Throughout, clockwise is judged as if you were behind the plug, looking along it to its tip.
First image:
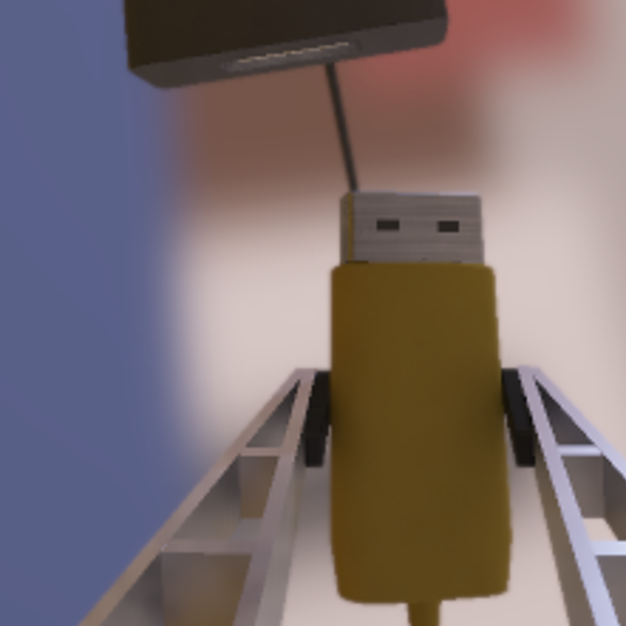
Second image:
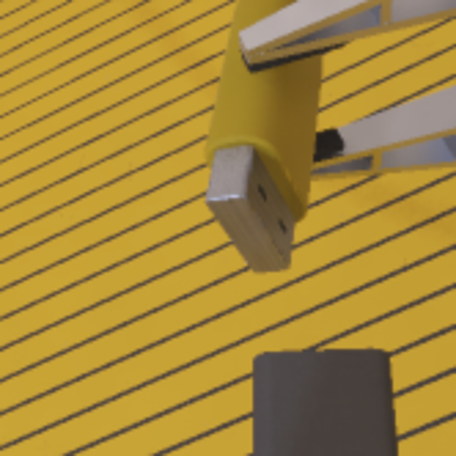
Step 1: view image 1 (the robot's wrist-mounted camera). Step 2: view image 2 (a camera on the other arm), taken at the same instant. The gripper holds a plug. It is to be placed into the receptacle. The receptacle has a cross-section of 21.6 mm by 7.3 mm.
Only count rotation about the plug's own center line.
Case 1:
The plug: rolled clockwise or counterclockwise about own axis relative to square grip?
clockwise
